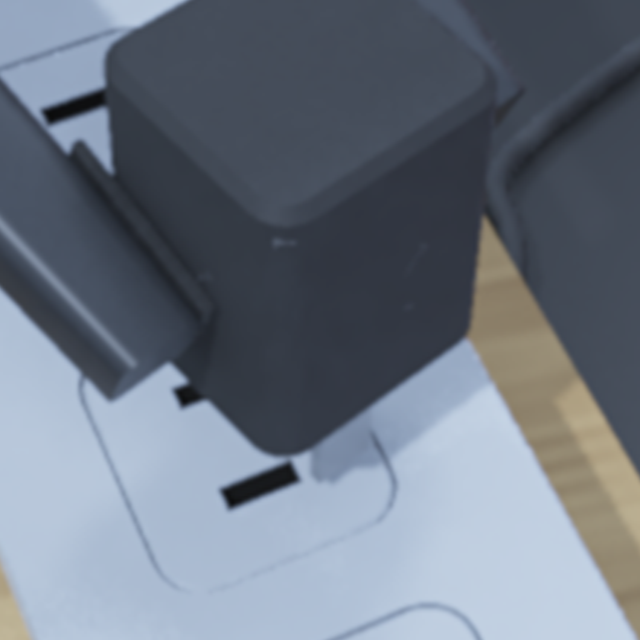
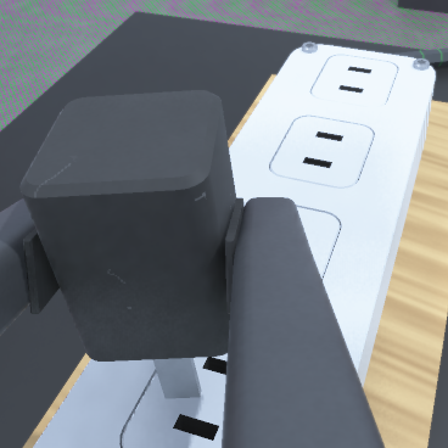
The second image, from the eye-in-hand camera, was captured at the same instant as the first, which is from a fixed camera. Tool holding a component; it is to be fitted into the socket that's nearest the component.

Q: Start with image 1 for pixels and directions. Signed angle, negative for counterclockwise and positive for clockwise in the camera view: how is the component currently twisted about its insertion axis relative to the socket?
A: -17°
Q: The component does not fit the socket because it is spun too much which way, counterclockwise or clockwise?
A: counterclockwise
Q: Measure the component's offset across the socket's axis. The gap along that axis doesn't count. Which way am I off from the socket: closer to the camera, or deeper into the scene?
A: Closer to the camera.
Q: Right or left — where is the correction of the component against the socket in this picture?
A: Left
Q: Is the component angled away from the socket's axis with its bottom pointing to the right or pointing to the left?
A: left
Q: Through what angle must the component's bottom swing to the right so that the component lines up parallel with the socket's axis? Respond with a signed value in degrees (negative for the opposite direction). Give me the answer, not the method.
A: 5
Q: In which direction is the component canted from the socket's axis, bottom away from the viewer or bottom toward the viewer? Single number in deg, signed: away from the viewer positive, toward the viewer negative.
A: -1
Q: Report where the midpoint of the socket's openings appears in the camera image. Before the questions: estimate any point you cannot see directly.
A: (235, 434)
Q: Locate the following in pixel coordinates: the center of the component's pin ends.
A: (296, 420)
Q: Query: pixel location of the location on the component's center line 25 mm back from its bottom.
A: (299, 265)
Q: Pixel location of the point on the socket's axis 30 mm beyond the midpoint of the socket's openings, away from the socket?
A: (204, 255)
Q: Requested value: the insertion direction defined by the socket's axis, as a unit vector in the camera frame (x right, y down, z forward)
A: [-0.04, 0.59, 0.80]
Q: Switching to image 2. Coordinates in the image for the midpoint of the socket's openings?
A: (210, 395)
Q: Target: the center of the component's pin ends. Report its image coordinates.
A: (188, 365)
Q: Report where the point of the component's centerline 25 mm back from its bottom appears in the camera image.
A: (163, 270)
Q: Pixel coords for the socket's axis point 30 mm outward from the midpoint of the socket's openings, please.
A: (196, 286)
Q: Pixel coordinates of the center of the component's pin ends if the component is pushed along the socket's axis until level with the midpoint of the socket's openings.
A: (189, 374)
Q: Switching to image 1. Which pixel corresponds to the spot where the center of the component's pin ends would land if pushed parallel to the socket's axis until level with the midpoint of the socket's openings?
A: (299, 436)
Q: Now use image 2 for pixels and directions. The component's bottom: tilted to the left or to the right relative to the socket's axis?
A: right
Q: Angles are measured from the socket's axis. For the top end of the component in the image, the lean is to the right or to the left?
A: left
